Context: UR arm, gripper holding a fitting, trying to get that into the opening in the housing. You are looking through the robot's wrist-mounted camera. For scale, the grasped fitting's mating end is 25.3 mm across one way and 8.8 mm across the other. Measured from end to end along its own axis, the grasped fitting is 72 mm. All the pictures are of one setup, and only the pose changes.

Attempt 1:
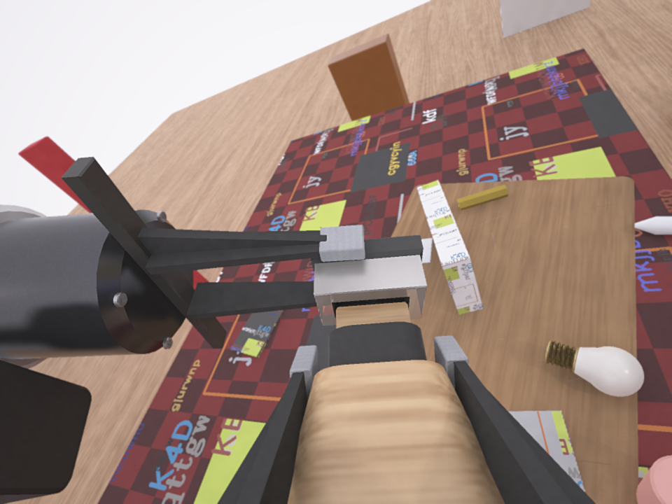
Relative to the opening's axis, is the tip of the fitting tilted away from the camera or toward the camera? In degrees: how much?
0°
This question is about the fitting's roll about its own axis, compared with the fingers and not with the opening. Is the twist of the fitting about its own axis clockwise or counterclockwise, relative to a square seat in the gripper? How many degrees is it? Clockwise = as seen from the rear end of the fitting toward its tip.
0°
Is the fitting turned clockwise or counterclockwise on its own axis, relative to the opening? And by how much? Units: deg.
0°
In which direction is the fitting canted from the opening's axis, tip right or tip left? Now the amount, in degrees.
0°
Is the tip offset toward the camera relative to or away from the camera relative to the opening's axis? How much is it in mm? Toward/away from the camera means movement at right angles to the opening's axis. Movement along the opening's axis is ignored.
0.0 mm
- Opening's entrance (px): (371, 307)
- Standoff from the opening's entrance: 1.2 mm

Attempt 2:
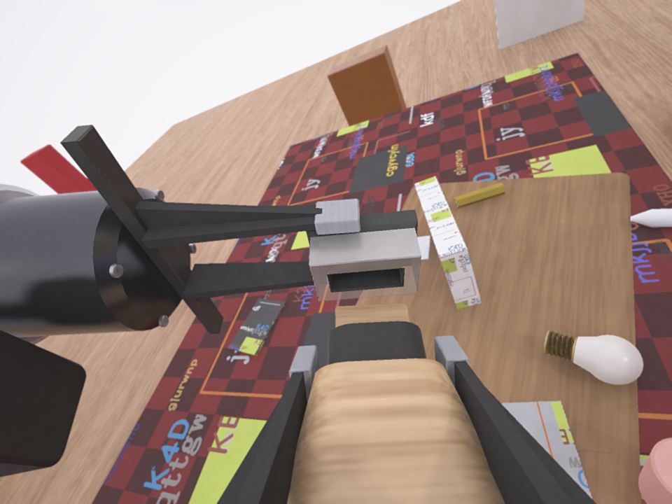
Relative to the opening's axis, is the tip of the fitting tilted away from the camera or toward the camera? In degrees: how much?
0°
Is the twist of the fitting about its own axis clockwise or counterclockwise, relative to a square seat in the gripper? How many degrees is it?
Clockwise, 4°
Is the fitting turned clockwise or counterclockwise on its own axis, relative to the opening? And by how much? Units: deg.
Clockwise, 4°
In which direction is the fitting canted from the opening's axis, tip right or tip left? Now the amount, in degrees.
0°
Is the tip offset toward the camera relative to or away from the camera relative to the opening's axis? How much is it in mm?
Away, 7.0 mm
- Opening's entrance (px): (366, 280)
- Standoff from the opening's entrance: 8.7 mm

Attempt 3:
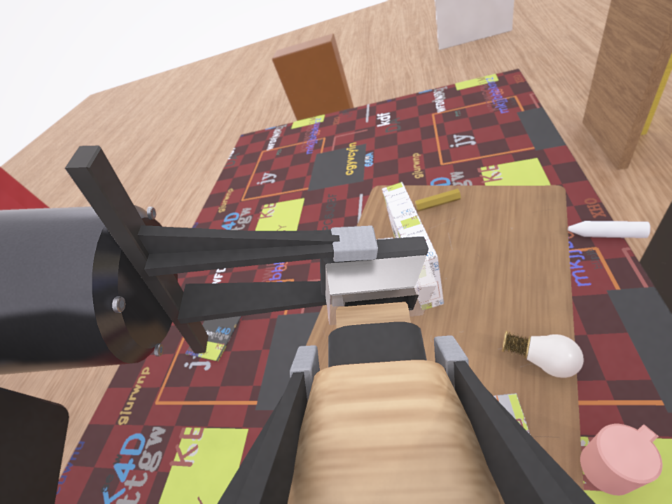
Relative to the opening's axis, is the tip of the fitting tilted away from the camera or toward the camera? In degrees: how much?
Away, 2°
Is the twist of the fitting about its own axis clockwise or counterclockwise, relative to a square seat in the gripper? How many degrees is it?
0°
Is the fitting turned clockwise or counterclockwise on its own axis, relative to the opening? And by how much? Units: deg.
Counterclockwise, 8°
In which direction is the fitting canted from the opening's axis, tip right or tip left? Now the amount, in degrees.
Right, 6°
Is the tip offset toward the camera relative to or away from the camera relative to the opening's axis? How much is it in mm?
Toward, 4.1 mm
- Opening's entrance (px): (380, 306)
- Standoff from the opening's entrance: 3.2 mm

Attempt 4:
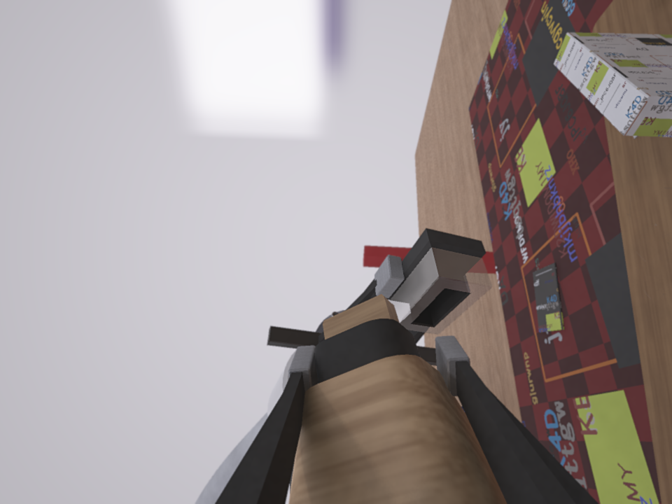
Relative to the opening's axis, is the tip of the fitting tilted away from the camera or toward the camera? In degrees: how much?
Toward, 3°
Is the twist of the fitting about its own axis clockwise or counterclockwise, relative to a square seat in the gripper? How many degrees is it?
Counterclockwise, 25°
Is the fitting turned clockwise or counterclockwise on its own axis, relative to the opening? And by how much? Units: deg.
Clockwise, 41°
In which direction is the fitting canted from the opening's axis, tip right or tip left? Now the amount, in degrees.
Left, 9°
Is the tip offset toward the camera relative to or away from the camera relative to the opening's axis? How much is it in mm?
Toward, 16.3 mm
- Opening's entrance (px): (438, 309)
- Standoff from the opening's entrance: 6.3 mm

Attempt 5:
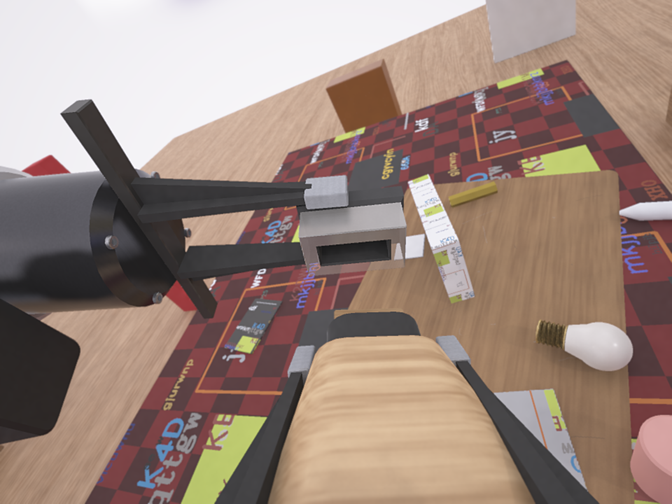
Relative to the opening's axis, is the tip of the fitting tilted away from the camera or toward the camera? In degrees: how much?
Away, 14°
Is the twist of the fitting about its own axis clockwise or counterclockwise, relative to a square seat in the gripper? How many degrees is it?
Clockwise, 6°
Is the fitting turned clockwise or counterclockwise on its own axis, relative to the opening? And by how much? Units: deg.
Clockwise, 6°
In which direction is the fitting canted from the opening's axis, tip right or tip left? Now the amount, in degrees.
Left, 2°
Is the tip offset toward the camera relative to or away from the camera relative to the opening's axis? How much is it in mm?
Away, 16.4 mm
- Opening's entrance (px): (354, 253)
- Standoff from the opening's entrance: 18.1 mm
